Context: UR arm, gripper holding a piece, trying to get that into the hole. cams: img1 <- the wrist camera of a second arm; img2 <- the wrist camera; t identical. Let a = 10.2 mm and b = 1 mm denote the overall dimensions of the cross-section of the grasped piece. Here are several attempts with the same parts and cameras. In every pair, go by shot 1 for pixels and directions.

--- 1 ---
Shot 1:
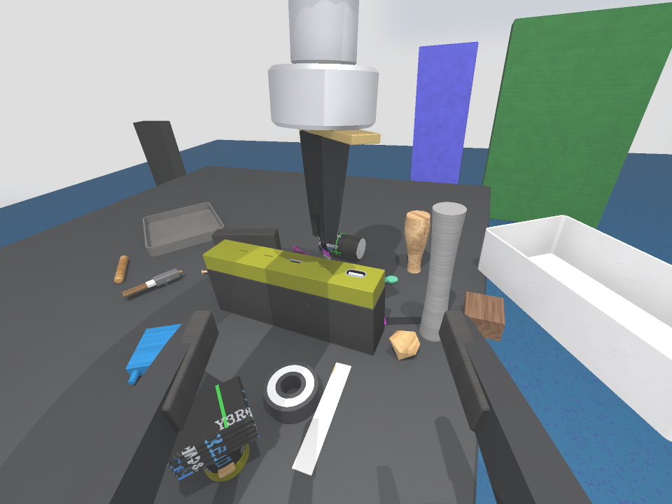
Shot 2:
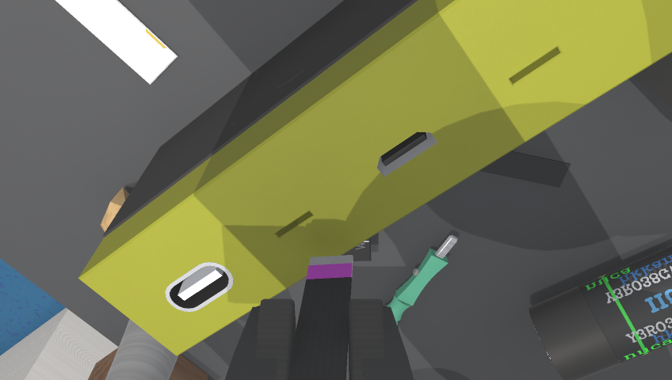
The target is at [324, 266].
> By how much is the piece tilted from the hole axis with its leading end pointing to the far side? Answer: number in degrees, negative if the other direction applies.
5

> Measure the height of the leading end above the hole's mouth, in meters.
0.0024

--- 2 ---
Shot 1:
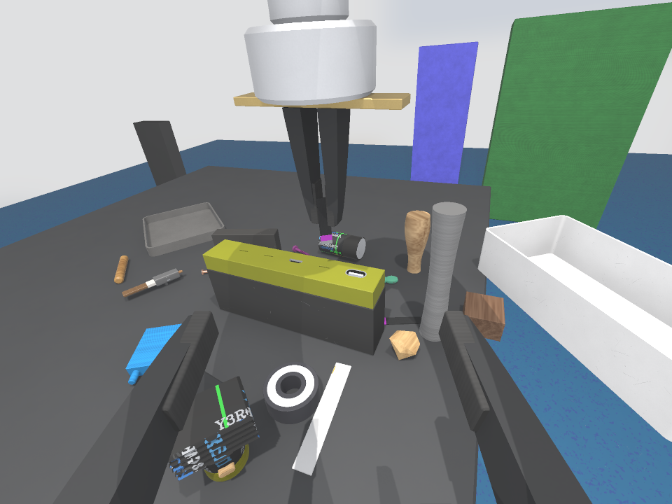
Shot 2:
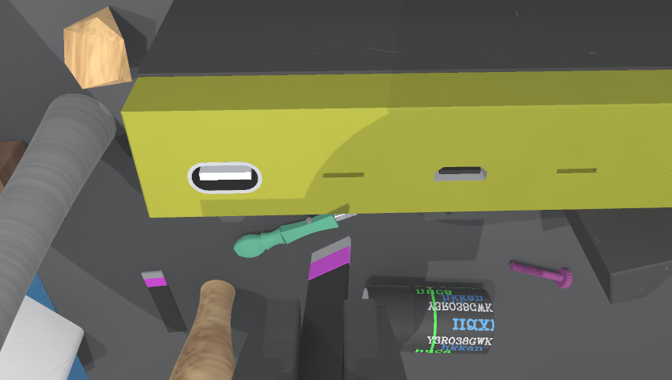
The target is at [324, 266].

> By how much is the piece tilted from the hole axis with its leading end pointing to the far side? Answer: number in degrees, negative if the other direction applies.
10

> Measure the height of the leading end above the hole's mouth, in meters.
0.0250

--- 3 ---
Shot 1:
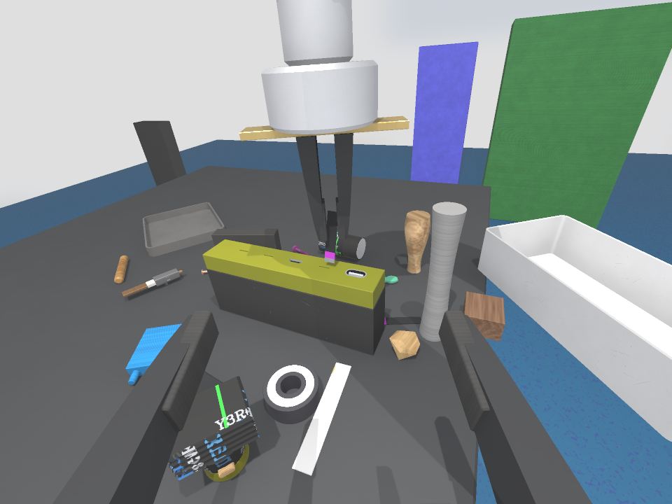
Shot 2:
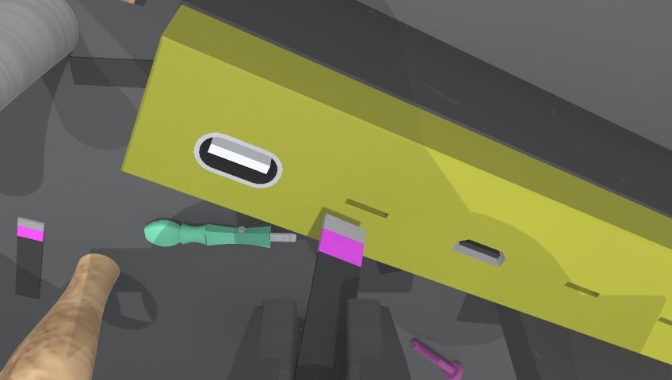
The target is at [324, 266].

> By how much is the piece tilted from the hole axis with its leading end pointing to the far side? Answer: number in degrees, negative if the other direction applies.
-14

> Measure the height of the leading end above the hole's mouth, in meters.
0.0052
